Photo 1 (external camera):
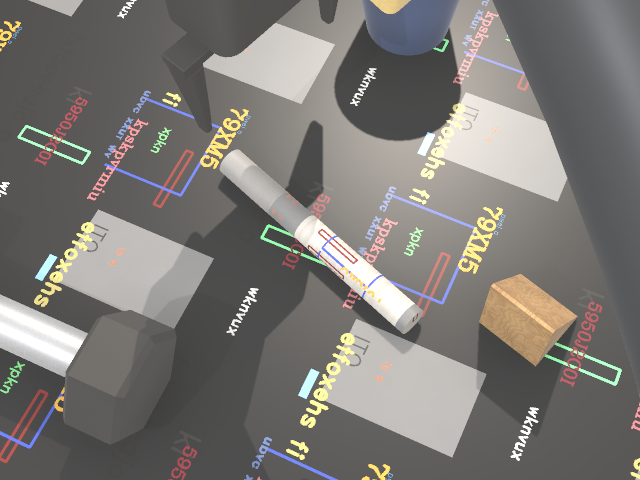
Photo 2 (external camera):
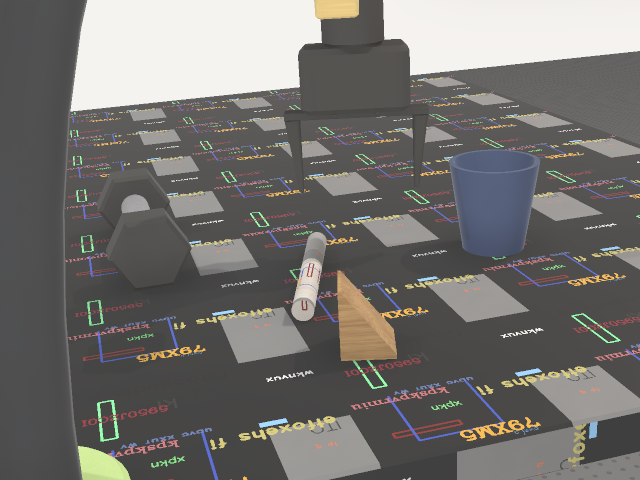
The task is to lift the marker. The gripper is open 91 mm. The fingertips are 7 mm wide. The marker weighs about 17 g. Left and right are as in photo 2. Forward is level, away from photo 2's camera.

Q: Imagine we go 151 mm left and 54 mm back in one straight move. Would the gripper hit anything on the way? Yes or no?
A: Yes
